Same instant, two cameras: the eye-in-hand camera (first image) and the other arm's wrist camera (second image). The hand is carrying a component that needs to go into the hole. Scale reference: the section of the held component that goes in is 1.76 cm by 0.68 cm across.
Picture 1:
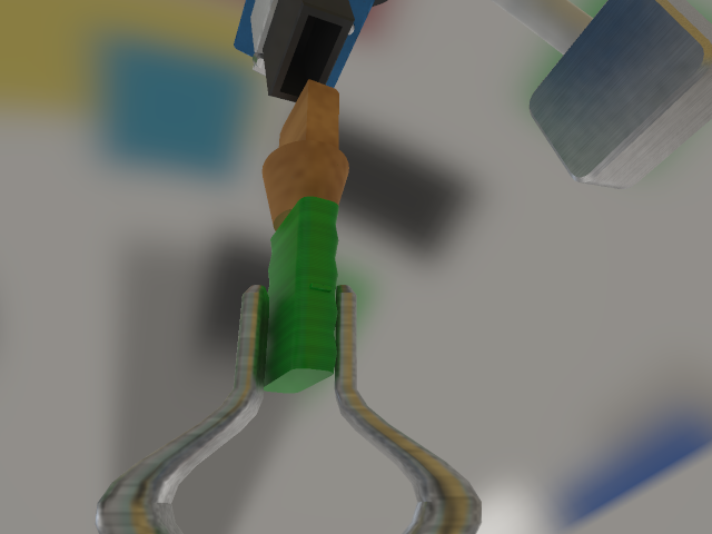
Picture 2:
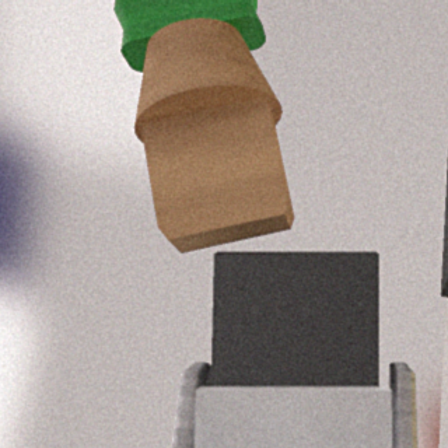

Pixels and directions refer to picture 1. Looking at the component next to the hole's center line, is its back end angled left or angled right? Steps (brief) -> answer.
Tip at [308, 108]
50 mm back along its center line: [298, 325]
If it were straight, that would be at [345, 302]
The difference has a component of 54.0 px left
At about 5.86 px/mm, that's 54.0 / 5.86 = 9.2 mm
Its back end leans asin(9.2 / 50) = 11° that way, so its tip points right
Answer: left
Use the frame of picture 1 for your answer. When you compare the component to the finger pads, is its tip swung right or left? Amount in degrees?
0°
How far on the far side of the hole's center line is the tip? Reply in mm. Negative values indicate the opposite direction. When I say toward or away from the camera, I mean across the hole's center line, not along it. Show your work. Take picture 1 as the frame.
Picture 1: tip at [308, 108], hole at [309, 60]
Picture 2: tip at [231, 234], hole at [300, 259]
Let g be the gap along the axis, d the offset away from picture 1's camera, and s the offset to the right in picture 1
s ≈ -2.3 mm
In picture 1 it looks 9.4 mm out along the axis: 0.55 g + 0.83 d + 0.02 s = 9.4
In picture 2 it looks 3.2 mm out along the axis: 0.98 g + 0.09 d + 0.19 s = 3.2
Solving: g = 2.8 mm, d = 9.5 mm
Answer: 9.5
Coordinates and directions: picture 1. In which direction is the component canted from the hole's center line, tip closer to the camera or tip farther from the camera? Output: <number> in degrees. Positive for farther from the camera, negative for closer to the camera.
-8
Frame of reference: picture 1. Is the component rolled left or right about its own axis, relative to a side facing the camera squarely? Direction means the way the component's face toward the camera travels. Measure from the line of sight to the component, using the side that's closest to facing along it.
right
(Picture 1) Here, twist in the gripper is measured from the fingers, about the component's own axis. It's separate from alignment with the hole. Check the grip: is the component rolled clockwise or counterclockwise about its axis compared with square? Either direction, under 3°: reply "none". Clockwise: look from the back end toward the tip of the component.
clockwise
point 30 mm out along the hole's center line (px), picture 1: [331, 161]
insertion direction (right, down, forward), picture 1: [-0.18, -0.81, 0.56]
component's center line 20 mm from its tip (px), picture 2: [206, 103]
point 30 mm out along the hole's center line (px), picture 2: [302, 56]
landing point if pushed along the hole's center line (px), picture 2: [230, 255]
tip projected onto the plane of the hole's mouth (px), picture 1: [306, 99]
